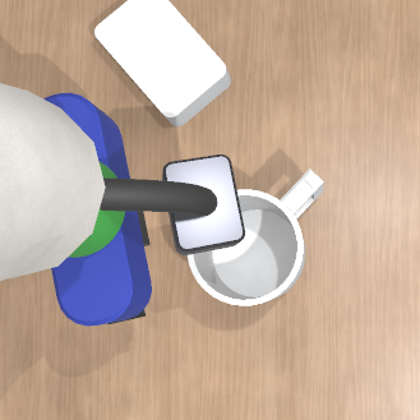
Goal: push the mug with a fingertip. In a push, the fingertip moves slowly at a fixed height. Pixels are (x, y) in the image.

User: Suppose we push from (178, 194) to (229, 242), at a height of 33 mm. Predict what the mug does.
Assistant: It slides, and turns counterclockwise by about 40° (seen from above).
